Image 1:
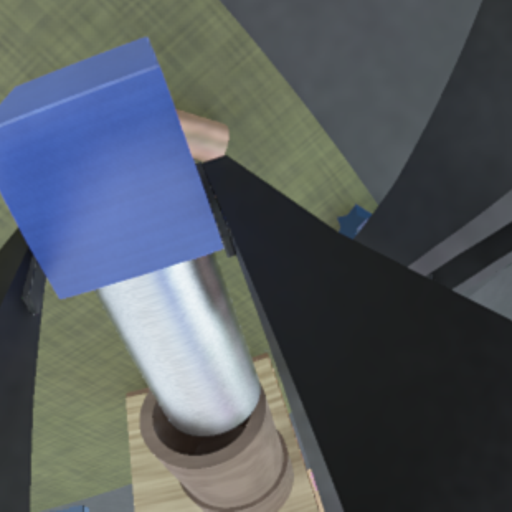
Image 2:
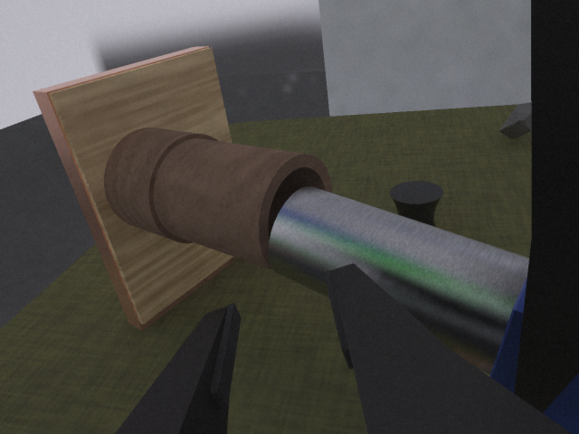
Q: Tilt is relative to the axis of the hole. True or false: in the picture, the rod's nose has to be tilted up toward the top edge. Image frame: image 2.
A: False

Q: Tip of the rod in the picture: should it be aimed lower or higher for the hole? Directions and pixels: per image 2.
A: lower

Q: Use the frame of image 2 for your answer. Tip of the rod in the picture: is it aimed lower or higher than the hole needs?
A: higher

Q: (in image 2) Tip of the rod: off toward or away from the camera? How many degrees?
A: Toward, 5°

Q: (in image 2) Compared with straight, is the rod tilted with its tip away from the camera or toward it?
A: It's tilted with its tip toward the camera.

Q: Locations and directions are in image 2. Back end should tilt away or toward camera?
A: toward

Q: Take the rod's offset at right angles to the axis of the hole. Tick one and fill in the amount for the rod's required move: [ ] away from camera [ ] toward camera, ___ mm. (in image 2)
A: Away from camera, 1.6 mm

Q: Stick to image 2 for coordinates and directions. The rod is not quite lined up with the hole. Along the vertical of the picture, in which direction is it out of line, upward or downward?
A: Downward
